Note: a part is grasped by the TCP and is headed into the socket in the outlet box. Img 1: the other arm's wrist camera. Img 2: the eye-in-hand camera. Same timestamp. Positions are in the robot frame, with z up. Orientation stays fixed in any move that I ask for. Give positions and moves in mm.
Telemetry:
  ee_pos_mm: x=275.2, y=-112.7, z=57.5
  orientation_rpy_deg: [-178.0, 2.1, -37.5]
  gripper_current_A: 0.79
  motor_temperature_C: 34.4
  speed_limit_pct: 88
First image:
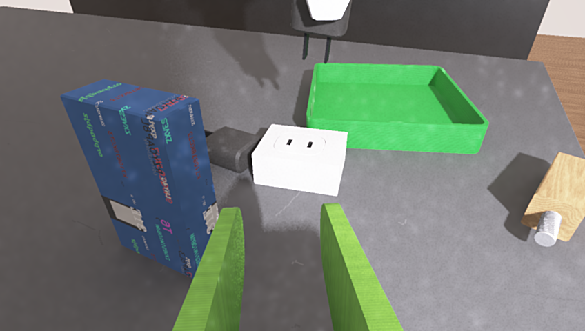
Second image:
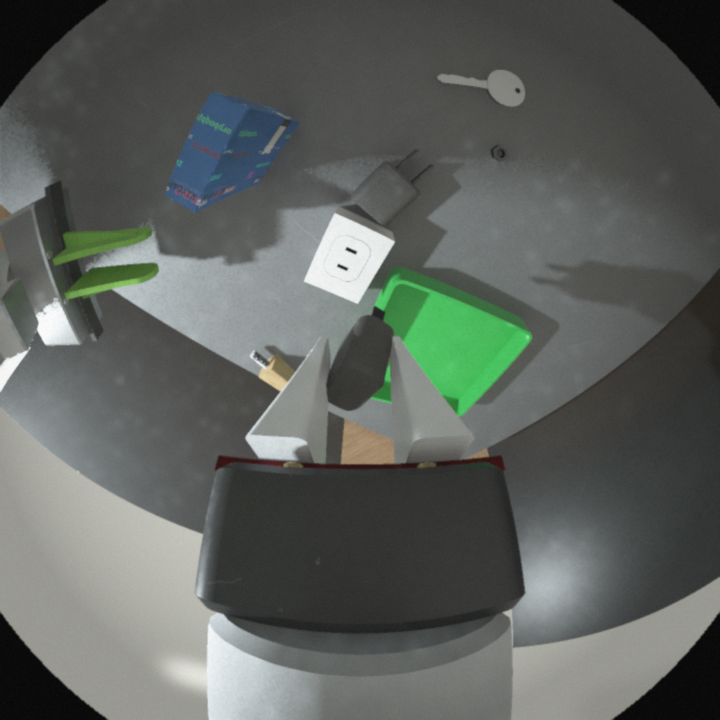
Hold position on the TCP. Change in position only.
x=0.0, y=0.0, z=0.0

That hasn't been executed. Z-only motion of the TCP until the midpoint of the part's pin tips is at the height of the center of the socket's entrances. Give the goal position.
x=275.2, y=-112.7, z=12.6

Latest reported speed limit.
88%
